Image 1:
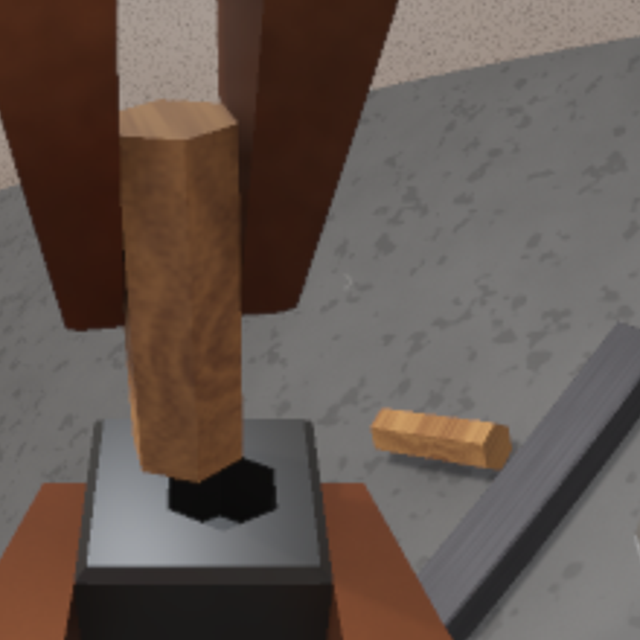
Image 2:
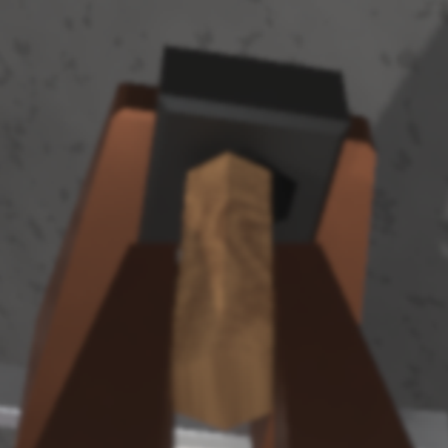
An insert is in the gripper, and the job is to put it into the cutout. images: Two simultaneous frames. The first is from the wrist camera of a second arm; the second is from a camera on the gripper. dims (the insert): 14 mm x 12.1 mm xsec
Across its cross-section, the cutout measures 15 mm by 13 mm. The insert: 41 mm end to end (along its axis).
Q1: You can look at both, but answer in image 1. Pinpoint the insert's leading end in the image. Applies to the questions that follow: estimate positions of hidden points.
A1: (187, 447)
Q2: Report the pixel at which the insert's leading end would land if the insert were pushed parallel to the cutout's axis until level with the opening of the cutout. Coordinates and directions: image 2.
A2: (229, 176)
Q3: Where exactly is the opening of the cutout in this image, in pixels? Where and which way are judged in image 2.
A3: (252, 195)
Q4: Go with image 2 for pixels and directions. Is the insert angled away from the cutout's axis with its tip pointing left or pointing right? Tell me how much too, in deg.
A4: 1.2 degrees right
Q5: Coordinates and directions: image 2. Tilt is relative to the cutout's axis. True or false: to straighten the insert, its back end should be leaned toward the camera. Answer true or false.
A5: false
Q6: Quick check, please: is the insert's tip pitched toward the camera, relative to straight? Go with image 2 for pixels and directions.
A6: No
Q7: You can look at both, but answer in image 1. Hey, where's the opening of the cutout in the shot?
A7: (221, 488)
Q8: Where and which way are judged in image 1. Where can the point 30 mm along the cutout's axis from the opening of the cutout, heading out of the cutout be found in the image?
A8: (225, 270)
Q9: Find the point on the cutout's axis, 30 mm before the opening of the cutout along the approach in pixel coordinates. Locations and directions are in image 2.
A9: (256, 336)
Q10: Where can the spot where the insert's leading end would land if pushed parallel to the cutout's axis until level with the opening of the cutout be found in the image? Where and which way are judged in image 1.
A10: (187, 471)
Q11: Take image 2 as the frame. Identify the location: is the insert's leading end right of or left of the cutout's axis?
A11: left
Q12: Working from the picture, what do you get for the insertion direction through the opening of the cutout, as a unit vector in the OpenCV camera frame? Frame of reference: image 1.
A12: [0.00, 0.77, 0.64]
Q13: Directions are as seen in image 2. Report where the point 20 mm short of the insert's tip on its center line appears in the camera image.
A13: (226, 278)
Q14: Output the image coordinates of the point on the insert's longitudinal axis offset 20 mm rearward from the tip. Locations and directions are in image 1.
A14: (179, 300)
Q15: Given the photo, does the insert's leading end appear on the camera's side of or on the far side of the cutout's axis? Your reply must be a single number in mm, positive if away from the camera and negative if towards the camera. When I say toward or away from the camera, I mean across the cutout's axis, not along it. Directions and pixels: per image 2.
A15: -3.9
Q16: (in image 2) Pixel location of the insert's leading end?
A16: (229, 191)
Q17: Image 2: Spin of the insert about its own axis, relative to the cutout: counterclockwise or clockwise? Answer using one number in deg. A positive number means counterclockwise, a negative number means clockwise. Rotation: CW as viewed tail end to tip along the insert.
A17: 11.6
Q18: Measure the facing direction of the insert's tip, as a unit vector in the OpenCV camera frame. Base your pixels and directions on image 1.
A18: [0.03, 0.80, 0.60]
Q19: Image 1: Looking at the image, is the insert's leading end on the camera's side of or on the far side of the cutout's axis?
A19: far side
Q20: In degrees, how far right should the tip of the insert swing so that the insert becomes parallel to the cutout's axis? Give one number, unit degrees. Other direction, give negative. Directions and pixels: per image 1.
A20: -1.8
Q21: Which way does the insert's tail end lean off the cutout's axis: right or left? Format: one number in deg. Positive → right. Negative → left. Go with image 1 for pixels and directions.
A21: -1.8
